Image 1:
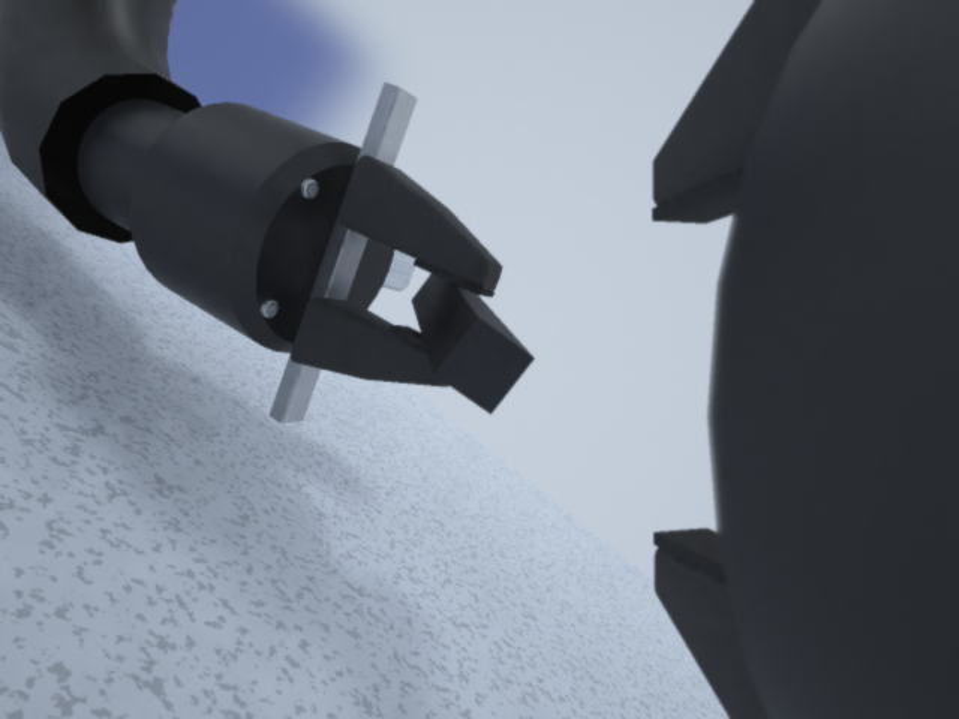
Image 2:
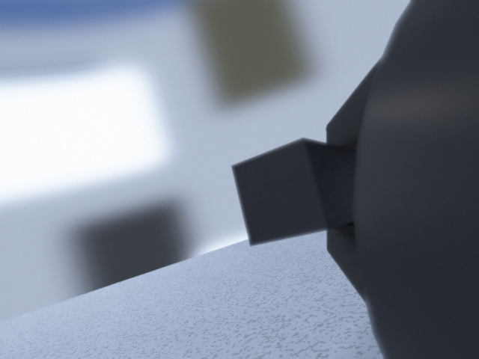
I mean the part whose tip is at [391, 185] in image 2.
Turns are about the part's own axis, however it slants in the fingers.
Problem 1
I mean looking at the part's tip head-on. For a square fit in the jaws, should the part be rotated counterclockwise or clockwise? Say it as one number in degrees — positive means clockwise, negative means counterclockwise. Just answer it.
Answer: -16

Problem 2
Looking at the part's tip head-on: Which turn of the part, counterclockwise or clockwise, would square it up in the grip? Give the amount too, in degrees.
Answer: Counterclockwise, 16°

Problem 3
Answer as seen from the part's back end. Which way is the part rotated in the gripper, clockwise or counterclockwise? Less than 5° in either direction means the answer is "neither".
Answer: Counterclockwise

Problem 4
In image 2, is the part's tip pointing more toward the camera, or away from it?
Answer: Away
